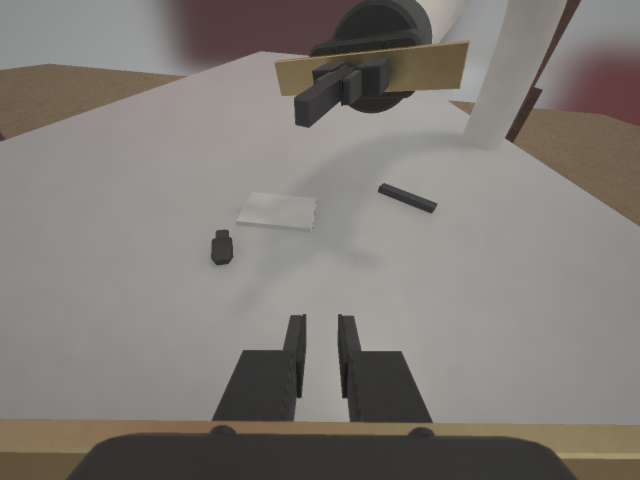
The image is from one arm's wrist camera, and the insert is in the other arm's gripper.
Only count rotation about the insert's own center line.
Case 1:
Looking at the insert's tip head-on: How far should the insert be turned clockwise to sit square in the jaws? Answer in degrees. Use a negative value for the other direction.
-10.1
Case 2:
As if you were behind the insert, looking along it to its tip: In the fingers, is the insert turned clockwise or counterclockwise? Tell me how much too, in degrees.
counterclockwise, 10.1°
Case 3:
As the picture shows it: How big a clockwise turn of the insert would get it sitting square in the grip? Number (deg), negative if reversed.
-10.1
